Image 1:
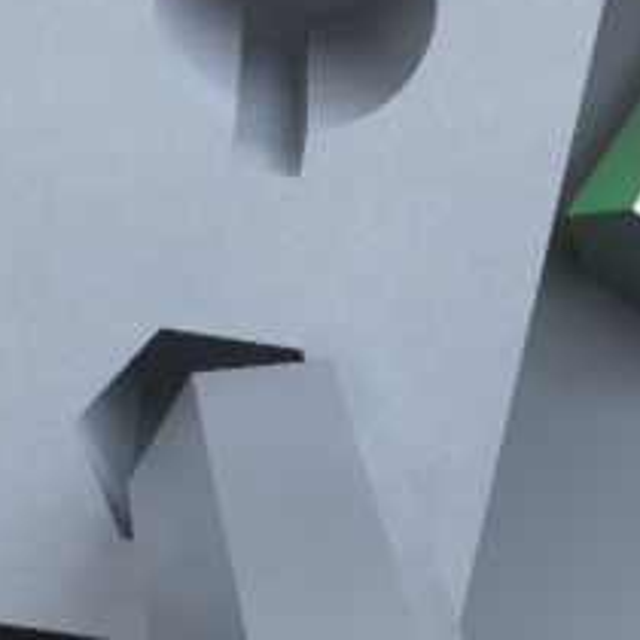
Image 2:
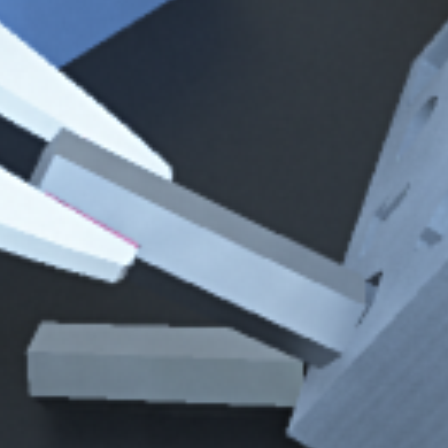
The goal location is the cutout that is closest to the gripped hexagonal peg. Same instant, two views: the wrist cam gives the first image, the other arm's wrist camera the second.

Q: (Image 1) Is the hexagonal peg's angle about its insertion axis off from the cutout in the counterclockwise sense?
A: Yes.
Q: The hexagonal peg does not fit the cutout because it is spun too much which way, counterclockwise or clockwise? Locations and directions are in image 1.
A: counterclockwise
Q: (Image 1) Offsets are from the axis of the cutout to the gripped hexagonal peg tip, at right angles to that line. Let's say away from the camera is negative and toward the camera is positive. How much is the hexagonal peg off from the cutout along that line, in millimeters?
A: -1 mm
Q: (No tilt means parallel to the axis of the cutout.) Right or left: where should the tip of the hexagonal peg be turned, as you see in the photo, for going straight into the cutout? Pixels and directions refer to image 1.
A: right
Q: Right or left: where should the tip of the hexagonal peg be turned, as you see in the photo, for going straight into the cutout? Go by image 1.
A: right
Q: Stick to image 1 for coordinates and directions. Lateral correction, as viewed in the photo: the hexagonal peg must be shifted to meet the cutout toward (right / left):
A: Left
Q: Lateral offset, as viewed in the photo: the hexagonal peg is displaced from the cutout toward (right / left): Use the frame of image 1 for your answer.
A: Right
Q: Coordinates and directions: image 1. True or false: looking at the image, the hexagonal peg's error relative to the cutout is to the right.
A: True
